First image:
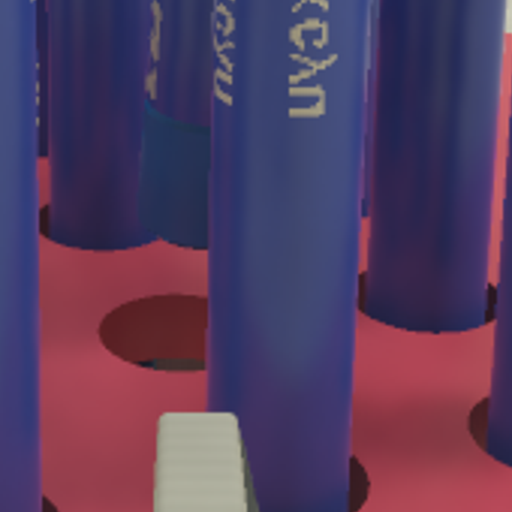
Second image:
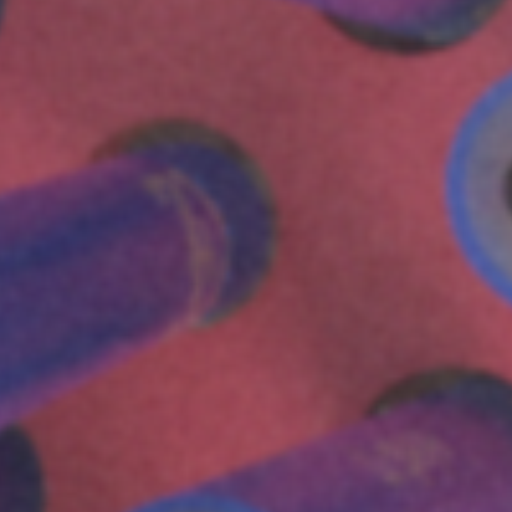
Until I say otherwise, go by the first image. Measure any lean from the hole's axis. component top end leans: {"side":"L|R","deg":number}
{"side":"R","deg":4}

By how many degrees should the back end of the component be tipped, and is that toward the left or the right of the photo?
4°, toward the left.

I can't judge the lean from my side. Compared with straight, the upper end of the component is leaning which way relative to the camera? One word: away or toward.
toward

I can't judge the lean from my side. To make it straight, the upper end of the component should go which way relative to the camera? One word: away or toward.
away

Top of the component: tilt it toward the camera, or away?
Away

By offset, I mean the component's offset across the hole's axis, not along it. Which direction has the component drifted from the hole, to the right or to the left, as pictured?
It has drifted to the right.

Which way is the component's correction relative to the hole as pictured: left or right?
Left

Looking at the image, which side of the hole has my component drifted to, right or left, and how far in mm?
Right, 2 mm

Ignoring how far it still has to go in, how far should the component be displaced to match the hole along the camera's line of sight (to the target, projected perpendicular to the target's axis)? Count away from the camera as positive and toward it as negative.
-3 mm

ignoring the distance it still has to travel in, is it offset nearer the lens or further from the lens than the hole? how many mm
further from the lens, 3 mm
